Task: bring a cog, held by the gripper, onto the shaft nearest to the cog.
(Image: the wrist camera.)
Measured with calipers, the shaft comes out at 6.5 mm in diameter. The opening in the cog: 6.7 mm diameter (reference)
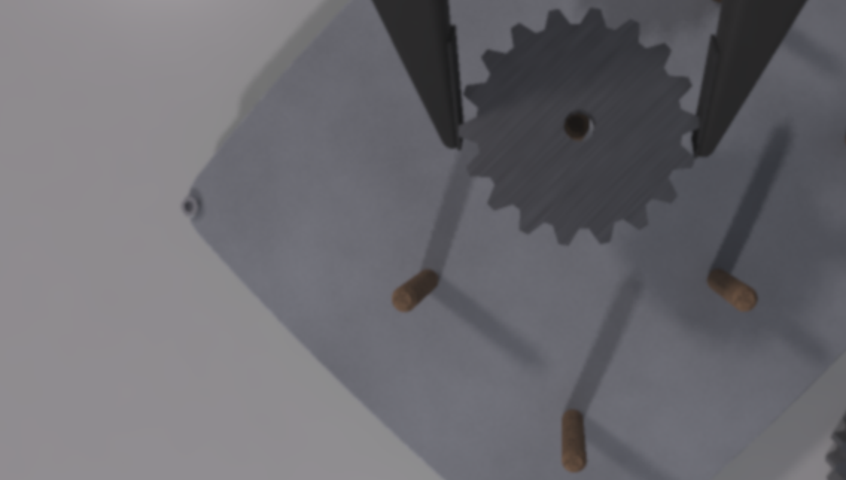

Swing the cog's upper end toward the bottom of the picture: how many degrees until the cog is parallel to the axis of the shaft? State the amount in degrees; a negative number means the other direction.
0

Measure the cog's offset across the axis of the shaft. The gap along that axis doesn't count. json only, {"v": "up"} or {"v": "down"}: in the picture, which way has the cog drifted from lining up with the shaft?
{"v": "down"}

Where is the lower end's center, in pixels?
x=578, y=128

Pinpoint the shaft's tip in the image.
x=576, y=124

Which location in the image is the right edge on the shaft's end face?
x=584, y=124

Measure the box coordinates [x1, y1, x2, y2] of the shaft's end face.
[568, 115, 584, 132]

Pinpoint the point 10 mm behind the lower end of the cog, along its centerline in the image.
x=579, y=125

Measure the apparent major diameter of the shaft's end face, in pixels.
17 px

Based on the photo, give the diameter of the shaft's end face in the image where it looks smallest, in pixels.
17 px

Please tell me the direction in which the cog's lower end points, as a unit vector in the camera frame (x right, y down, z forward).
[-0.01, -0.13, 0.99]

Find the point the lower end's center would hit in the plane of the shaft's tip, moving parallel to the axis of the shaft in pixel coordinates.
x=577, y=129

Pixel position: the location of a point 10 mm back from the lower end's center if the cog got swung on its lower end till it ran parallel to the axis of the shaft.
x=579, y=125

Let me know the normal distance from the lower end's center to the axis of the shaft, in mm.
1.4 mm
